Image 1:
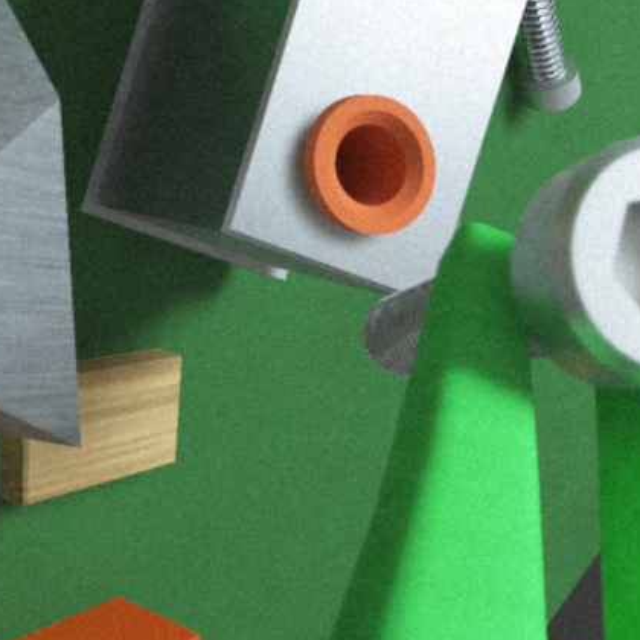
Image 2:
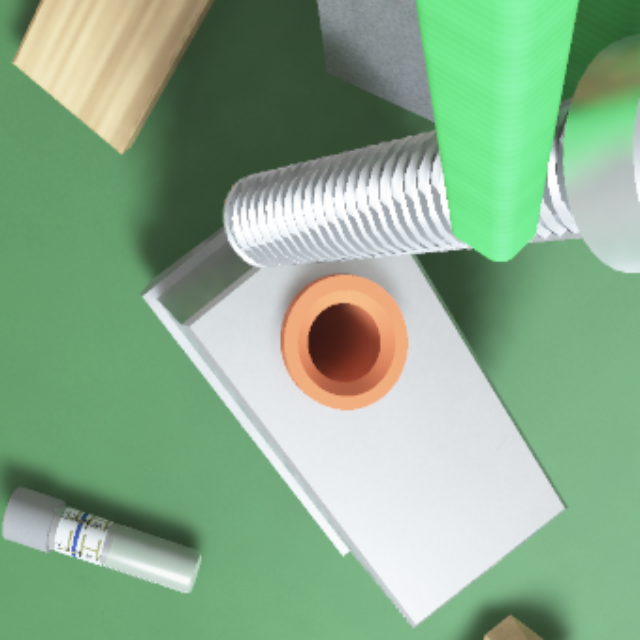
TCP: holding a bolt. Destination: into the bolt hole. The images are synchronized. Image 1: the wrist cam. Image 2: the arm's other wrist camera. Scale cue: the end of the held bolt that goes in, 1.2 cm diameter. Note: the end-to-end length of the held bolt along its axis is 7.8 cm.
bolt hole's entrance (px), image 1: [378, 166]
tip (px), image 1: [402, 335]
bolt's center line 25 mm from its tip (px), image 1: [454, 320]
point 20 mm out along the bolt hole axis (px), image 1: [450, 171]
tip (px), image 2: [259, 222]
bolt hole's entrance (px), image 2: [347, 344]
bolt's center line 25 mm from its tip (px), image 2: [360, 205]
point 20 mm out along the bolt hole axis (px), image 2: [377, 358]
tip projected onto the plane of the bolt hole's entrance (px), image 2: [242, 221]
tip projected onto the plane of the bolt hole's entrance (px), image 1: [347, 318]
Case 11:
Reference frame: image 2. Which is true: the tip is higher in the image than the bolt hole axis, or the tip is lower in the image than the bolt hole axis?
higher
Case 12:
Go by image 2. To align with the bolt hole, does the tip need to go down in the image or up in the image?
down
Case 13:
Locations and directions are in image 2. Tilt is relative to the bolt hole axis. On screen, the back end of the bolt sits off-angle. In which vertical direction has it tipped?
Up
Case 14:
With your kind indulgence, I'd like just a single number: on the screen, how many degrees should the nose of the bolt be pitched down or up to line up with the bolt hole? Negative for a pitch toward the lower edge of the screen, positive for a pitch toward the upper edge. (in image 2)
+4°
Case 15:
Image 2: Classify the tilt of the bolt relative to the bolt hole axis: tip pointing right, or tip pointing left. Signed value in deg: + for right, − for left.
-21
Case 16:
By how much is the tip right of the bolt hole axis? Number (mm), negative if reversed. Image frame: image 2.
-15.7
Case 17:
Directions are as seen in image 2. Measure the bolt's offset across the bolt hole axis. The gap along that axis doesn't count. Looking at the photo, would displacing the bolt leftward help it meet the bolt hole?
No
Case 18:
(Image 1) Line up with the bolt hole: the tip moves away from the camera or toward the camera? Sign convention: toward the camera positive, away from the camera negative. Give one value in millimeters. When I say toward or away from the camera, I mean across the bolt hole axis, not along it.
-1.4
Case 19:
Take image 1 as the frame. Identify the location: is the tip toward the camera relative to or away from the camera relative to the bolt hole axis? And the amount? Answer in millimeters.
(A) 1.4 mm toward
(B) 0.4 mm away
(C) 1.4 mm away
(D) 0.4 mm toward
A
